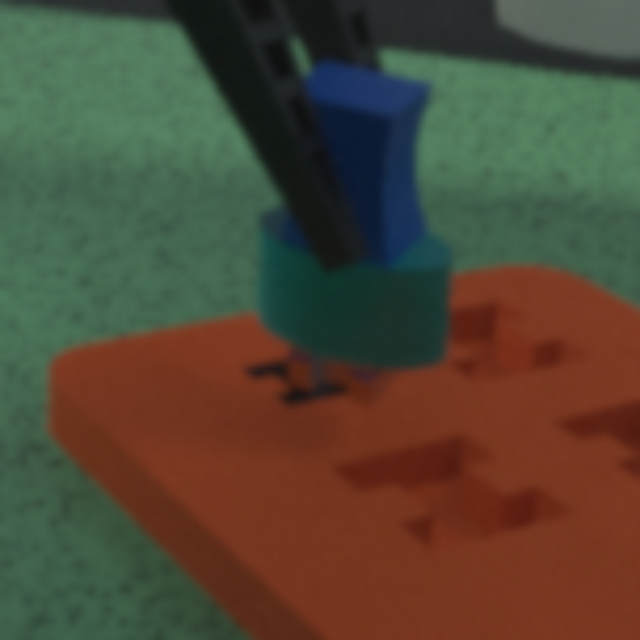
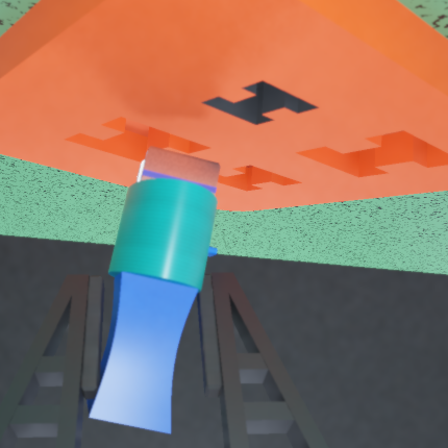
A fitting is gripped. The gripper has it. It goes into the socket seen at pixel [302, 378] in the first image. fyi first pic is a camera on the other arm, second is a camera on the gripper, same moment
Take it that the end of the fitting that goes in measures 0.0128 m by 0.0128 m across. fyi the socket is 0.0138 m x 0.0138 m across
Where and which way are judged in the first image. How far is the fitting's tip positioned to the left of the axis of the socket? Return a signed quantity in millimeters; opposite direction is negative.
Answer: -6.8
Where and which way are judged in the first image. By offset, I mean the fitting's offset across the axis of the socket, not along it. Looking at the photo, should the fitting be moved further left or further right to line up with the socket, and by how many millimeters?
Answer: Further left, 6.8 mm
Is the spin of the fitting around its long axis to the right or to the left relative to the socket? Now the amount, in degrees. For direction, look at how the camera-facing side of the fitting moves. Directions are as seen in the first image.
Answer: 28.7 deg right
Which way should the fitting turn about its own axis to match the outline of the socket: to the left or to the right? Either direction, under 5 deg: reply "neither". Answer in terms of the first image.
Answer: Left
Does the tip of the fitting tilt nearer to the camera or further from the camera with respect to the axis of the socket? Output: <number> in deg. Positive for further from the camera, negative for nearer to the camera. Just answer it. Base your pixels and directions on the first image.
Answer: 5.5
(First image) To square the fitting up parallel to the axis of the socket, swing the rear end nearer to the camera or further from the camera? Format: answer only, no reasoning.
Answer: Further
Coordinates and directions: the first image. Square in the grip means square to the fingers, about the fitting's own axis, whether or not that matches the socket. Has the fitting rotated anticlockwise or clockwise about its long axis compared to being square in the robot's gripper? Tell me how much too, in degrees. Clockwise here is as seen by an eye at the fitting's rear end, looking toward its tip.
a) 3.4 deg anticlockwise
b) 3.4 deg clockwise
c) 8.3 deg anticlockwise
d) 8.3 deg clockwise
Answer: d
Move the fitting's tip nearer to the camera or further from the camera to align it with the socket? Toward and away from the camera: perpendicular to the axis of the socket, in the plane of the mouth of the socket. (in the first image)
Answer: Further
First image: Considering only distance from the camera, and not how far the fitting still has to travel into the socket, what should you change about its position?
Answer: Move it farther from the camera
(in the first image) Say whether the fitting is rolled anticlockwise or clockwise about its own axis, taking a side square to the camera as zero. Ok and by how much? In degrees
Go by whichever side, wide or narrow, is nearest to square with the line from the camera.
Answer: 25.6 deg clockwise
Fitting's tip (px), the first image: (349, 375)
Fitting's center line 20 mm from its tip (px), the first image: (353, 250)
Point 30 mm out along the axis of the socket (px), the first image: (318, 193)
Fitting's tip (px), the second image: (178, 163)
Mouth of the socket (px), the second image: (259, 105)
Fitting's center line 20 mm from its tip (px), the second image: (155, 270)
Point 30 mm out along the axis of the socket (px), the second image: (247, 287)
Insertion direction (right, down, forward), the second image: [0.10, -0.97, 0.21]
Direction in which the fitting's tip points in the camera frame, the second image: [0.21, -0.95, 0.24]
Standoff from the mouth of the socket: 8.5 mm
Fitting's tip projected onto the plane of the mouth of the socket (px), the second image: (182, 120)
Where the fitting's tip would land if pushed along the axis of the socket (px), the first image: (344, 429)
